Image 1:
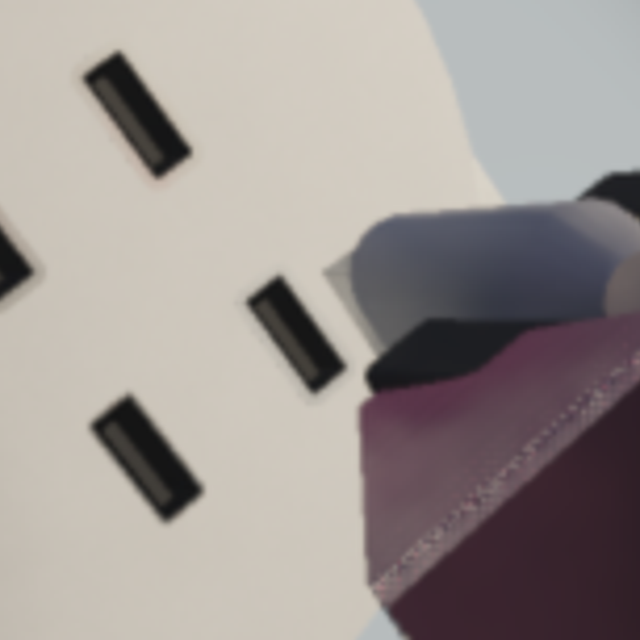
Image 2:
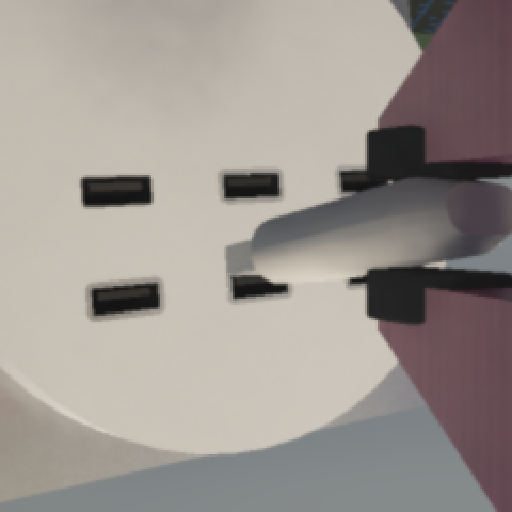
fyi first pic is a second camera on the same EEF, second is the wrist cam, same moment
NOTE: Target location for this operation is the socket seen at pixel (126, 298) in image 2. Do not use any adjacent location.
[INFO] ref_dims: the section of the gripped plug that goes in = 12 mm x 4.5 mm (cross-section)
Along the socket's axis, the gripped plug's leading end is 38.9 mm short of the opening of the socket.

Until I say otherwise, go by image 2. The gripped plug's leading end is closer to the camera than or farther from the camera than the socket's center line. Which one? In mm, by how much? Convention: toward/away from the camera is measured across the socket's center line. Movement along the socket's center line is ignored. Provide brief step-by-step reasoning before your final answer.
Image 2: tip at (260, 260), socket at (126, 298)
Image 1: tip at (382, 317), socket at (296, 335)
Let g be the gap along the axis, d the offset away from image 2's camera, and s the offset downward in image 2
s ≈ -5.6 mm
In image 2 it looks 19.2 mm out along the axis: 0.34 g + 0.94 d + 0.04 s = 19.2
In image 1 it looks 6.7 mm out along the axis: 0.38 g - 0.57 d + 0.73 s = 6.7
Solving: g = 38.5 mm, d = 6.7 mm
Answer: Farther, 6.7 mm

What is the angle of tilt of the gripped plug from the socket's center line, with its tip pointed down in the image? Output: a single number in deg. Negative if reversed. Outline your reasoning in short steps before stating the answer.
Tip at (260, 260)
30 mm back along its center line: (380, 232)
If it were straight, that would be at (373, 252)
The difference has a component of 19.7 px up in the image
At about 7.96 px/mm, that's 19.7 / 7.96 = 2.5 mm
Its back end leans asin(2.5 / 30) = 5° that way, so its tip points down in the image
Answer: 5

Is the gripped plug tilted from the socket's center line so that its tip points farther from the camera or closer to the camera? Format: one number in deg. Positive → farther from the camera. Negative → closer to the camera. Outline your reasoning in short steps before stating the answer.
Tip at (260, 260)
30 mm back along its center line: (380, 232)
If it were straight, that would be at (373, 252)
The difference has a component of 8.4 px farther from the camera
At about 6.54 px/mm, that's 8.4 / 6.54 = 1.3 mm
Its back end leans asin(1.3 / 30) = 2° that way, so its tip points closer to the camera
Answer: -2

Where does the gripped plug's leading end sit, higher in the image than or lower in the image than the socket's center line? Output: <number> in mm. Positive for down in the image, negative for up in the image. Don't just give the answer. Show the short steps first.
Tip at (260, 260), socket at (126, 298)
Gap along the axis ≈ 38.9 mm
Pushed straight in, it lands at (161, 266)
Its miss has a component of 30.7 px up in the image
Scale that way ≈ 5.49 px/mm
Offset = 30.7 / 5.49 = 5.6 mm
Answer: -5.6

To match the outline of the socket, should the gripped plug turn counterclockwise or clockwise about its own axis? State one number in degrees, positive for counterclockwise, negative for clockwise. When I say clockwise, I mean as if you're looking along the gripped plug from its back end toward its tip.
3

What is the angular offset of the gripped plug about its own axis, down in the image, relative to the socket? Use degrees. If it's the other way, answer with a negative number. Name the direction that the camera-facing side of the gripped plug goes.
-3
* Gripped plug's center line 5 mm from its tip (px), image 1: (403, 319)
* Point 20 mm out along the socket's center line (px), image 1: (379, 340)
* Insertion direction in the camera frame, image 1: [-0.50, -0.01, 0.87]
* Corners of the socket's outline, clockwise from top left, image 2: (90, 288), (158, 281), (160, 308), (92, 316)
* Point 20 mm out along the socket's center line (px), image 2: (169, 299)
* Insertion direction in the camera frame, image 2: [-0.60, 0.07, 0.80]
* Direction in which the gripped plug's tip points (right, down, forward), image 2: [-0.62, 0.15, 0.77]
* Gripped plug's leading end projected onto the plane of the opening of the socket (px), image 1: (217, 311)

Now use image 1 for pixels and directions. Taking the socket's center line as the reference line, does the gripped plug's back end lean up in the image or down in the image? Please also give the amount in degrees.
Down, 1°
